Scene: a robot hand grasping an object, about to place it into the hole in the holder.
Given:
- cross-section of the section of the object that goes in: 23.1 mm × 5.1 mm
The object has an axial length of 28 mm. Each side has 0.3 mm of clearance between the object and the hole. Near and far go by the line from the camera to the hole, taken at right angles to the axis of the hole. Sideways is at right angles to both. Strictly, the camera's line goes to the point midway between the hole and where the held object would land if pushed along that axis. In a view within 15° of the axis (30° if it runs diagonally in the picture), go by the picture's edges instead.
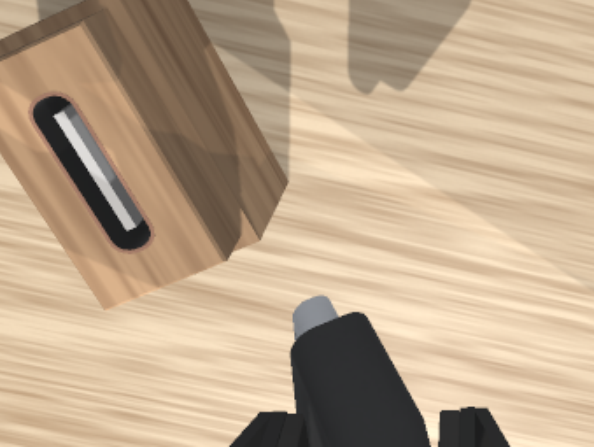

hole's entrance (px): [93, 175]
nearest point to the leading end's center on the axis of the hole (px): [73, 194]
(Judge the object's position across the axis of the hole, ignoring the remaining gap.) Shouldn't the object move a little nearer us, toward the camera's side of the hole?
Yes
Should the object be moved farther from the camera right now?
No
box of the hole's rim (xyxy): [34, 96, 149, 249]
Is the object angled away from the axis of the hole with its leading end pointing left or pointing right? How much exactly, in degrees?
left, 34 deg
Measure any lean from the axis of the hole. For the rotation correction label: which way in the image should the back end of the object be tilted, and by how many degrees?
Left, 34°
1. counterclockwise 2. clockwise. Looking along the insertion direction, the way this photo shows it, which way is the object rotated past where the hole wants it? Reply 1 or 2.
2
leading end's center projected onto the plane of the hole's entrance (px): [322, 329]
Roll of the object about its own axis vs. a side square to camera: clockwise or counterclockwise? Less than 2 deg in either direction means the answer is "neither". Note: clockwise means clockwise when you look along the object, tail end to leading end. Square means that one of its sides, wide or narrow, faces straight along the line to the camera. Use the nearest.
clockwise
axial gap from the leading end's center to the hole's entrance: 5 mm
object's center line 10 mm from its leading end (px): [343, 416]
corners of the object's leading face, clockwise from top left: [290, 304], [329, 289], [335, 399], [301, 415]
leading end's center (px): [314, 355]
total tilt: 34 deg
